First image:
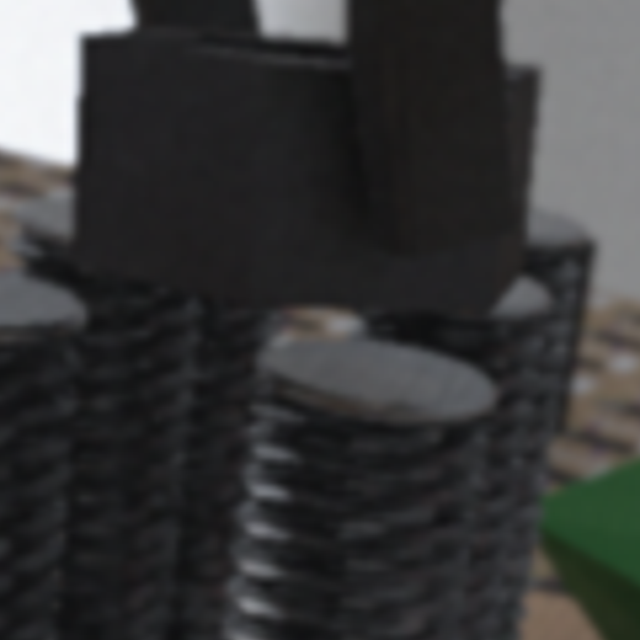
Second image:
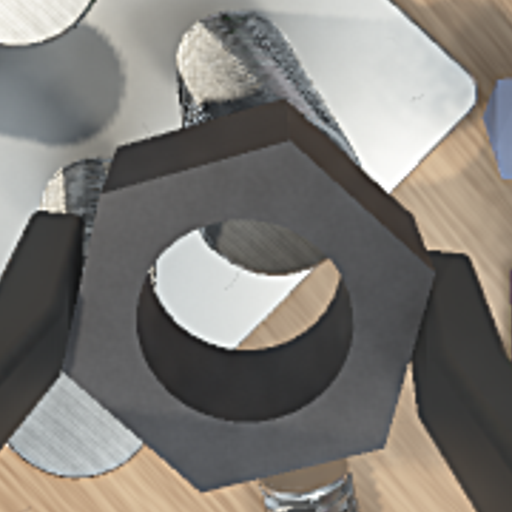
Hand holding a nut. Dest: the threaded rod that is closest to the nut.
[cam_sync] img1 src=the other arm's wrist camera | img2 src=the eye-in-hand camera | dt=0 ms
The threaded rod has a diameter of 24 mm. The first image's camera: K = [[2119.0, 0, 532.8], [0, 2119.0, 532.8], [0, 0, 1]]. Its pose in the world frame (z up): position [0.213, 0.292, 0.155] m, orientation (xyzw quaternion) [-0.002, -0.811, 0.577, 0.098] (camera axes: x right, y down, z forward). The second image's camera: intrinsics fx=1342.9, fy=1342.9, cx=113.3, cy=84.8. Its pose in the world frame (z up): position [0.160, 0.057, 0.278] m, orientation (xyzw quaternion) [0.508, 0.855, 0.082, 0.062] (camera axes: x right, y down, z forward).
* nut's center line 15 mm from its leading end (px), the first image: (317, 110)

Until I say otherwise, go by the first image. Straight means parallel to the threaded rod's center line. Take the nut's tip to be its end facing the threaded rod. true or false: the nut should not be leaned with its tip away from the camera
false

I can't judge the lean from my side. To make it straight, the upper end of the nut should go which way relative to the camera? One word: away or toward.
toward
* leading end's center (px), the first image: (306, 272)
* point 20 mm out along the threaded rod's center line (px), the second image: (294, 243)
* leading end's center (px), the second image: (244, 260)
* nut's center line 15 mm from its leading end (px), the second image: (244, 305)

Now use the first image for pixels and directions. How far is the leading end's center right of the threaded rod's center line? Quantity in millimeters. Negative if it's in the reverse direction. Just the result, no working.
-7.9
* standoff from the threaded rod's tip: 8.2 mm
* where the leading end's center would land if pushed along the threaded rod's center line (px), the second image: (240, 240)
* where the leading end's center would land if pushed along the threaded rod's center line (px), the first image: (296, 356)

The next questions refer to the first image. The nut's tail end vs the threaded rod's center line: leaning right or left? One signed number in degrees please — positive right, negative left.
-3
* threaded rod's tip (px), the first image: (378, 370)
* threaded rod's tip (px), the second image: (278, 196)

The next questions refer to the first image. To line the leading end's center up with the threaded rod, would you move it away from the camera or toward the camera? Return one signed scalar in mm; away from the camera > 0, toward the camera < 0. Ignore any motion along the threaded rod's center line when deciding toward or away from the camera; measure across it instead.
-0.9

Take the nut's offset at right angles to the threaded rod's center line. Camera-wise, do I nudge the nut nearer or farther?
nearer

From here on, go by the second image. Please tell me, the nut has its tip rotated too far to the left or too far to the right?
Too far to the right.
